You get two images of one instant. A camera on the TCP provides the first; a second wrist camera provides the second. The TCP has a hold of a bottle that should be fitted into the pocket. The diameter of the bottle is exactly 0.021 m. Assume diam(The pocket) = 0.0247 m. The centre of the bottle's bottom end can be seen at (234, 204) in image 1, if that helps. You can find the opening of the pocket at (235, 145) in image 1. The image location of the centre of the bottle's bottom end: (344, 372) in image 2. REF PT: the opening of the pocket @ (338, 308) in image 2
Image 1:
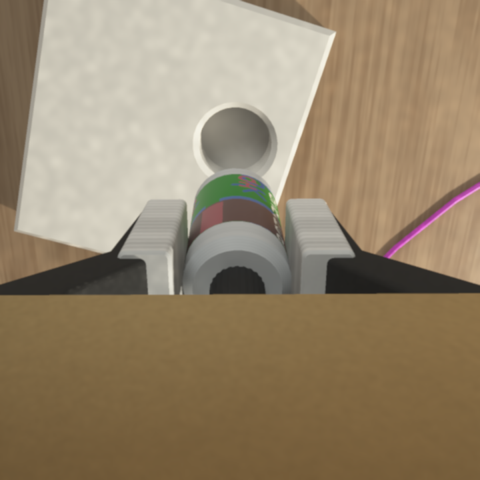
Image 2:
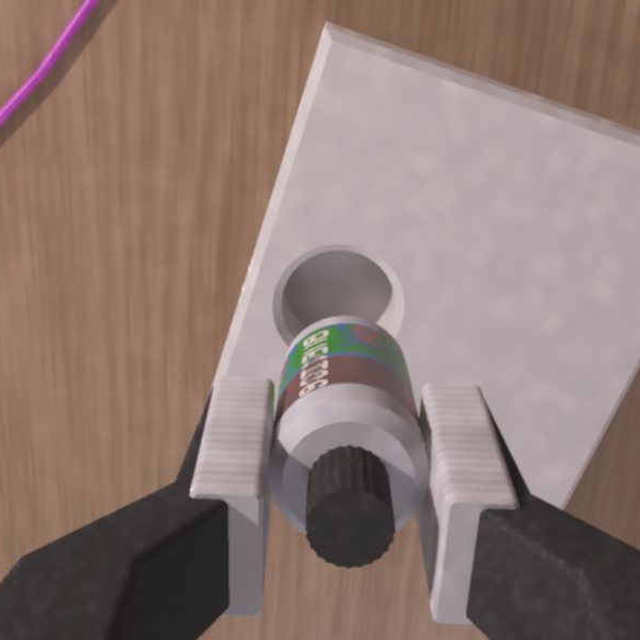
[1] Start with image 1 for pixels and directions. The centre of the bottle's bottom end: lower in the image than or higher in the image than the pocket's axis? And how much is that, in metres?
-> Lower, 0.0053 m
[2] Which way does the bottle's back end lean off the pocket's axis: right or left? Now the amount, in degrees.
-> 0°
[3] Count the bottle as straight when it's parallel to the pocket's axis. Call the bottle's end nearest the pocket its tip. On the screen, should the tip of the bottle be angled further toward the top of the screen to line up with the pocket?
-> No
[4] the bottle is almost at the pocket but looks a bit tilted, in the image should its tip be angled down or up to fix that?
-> its tip should be angled down.
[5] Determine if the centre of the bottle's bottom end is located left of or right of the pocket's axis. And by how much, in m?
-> Left, 0.0002 m
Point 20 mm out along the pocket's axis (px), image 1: (235, 160)
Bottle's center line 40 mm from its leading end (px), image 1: (237, 287)
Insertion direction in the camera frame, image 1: [-0.01, -0.39, 0.92]
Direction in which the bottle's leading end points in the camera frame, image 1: [-0.02, -0.46, 0.89]
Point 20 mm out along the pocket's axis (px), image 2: (339, 343)
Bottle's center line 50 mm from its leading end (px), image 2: (349, 517)
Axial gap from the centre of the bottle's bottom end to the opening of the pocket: 0.0449 m
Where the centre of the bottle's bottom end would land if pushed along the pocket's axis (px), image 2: (340, 284)
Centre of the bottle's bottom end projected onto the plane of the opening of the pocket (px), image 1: (234, 161)
